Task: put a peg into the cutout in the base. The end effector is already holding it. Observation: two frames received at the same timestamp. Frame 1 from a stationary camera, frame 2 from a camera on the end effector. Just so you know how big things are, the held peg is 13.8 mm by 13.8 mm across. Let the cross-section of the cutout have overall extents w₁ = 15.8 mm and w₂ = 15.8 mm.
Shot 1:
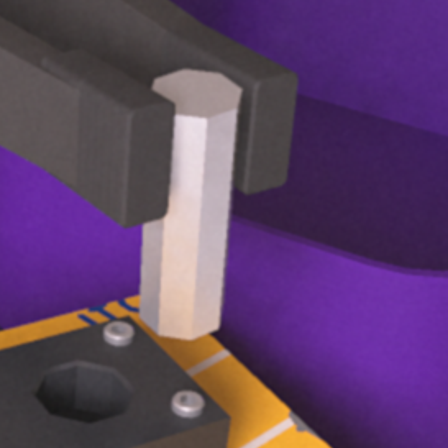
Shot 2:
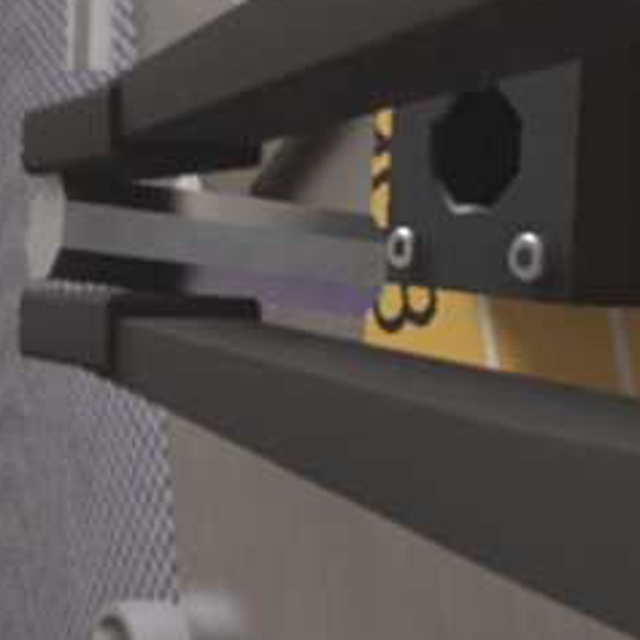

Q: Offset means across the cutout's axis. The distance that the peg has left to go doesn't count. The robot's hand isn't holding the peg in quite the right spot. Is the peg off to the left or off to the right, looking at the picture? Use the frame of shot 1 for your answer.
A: It's off to the right.

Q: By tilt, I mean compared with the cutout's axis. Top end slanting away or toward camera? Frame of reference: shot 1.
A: toward

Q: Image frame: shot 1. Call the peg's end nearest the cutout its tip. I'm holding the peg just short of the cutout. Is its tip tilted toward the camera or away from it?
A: Away from the camera.

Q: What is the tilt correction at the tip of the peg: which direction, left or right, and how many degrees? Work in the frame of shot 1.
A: Left, 2°

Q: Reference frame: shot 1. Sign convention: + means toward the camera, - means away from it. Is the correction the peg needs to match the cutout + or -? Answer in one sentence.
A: The correction is +.
